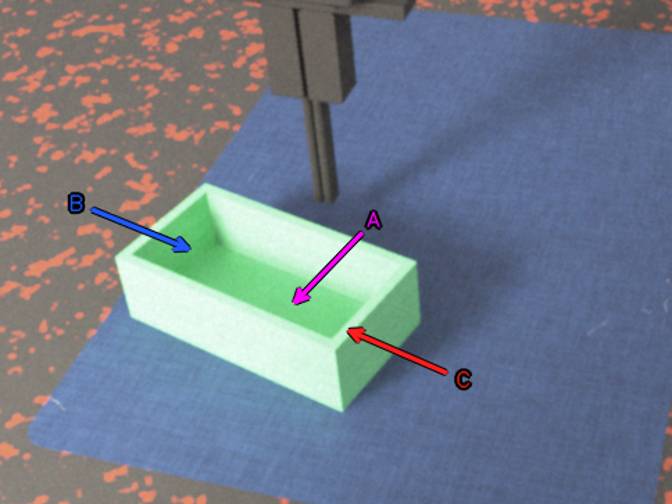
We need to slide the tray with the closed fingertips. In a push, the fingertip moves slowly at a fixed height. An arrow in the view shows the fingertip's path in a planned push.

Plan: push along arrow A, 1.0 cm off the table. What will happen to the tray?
It slides, and turns clockwise by about 15° (seen from above).
